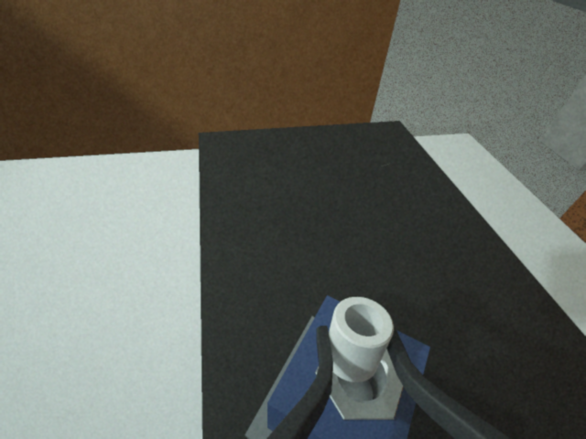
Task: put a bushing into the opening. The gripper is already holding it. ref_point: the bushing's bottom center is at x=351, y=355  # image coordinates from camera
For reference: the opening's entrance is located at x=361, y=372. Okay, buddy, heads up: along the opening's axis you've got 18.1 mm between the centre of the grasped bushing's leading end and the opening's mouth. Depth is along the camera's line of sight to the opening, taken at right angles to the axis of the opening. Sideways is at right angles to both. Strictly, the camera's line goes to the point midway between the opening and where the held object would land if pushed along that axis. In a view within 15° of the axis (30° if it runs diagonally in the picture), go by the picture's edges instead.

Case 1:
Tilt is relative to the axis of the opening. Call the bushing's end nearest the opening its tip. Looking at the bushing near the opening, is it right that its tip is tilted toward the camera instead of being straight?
Yes
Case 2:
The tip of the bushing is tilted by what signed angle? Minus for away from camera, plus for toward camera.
+9°
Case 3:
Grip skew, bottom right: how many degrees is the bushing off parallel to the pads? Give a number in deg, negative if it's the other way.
-5
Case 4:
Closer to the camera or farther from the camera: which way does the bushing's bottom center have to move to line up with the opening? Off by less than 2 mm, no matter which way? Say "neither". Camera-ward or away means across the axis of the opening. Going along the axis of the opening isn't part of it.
Farther
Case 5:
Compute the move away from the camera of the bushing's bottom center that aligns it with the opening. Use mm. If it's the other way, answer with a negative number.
4.7
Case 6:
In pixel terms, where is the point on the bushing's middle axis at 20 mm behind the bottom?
x=362, y=322
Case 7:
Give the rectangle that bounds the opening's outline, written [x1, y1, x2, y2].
[337, 347, 387, 399]
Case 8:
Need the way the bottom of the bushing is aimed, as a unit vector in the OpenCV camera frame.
[-0.08, 0.80, 0.59]
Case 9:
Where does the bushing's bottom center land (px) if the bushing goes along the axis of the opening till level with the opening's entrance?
x=343, y=372
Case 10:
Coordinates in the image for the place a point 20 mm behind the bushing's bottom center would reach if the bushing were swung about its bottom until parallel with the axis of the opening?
x=362, y=331
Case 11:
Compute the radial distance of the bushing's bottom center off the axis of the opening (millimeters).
7.9 mm
